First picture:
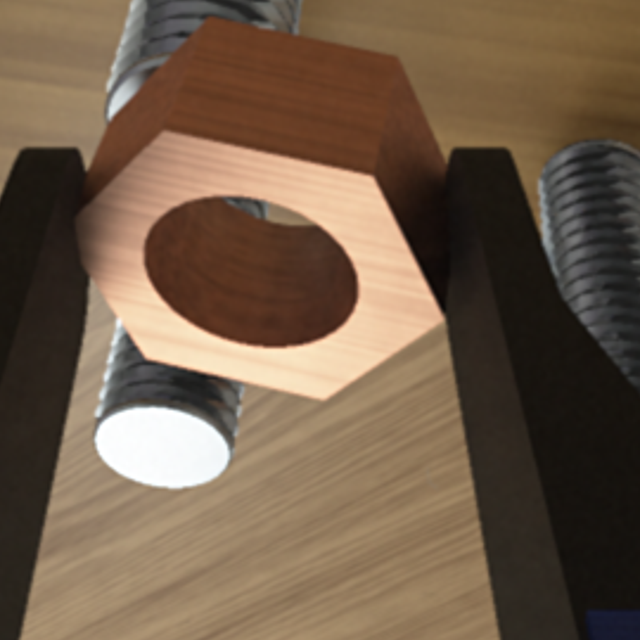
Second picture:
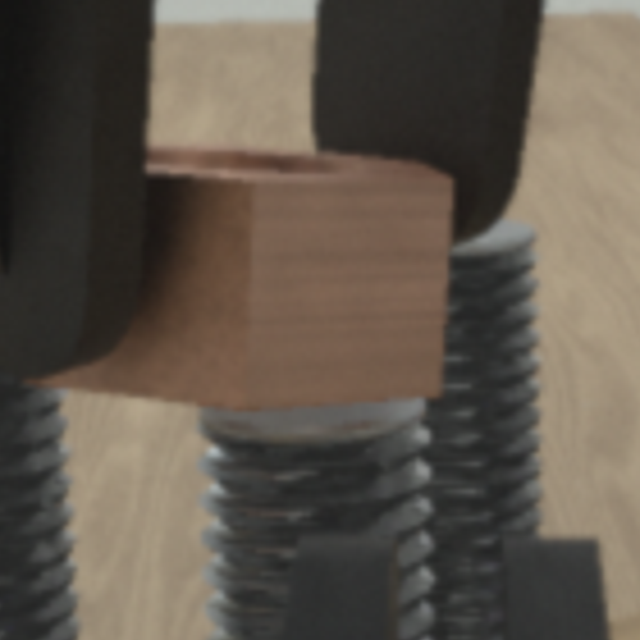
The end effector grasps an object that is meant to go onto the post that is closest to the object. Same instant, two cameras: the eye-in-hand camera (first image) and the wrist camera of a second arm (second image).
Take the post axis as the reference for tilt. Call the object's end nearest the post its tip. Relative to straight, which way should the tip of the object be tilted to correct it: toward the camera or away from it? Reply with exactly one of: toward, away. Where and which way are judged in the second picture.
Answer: away

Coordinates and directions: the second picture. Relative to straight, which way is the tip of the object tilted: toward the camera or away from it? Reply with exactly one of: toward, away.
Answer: toward

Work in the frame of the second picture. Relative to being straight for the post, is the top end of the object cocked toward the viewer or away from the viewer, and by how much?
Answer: Away from the viewer, 3°

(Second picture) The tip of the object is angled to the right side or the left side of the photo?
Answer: It is angled to the left side.

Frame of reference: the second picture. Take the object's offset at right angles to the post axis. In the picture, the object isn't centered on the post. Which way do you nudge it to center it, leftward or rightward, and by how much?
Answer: Rightward, 6.9 mm

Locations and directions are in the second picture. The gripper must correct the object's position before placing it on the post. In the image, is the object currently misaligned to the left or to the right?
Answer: To the left

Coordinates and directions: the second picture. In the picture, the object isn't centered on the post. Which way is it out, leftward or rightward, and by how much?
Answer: Leftward, 6.9 mm

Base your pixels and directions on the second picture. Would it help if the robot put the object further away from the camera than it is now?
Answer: Yes

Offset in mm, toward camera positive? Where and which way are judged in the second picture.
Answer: 7.7 mm
